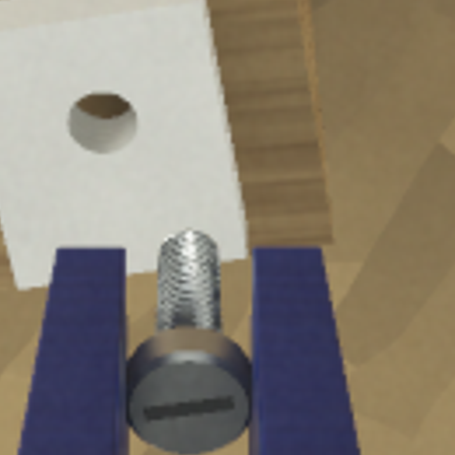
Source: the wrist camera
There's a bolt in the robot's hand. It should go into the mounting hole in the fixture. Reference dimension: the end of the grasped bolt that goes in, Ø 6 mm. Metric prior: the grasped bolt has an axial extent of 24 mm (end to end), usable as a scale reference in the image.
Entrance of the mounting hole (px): (102, 123)
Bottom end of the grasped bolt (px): (189, 254)
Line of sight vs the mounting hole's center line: 30.4°
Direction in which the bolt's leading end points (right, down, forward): [0.00, -0.56, 0.83]
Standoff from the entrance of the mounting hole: 22.0 mm
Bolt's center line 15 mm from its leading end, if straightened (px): (189, 347)
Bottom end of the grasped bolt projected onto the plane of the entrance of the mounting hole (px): (189, 136)
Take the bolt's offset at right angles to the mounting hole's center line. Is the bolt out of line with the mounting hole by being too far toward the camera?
No
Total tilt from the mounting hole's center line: 0.0°
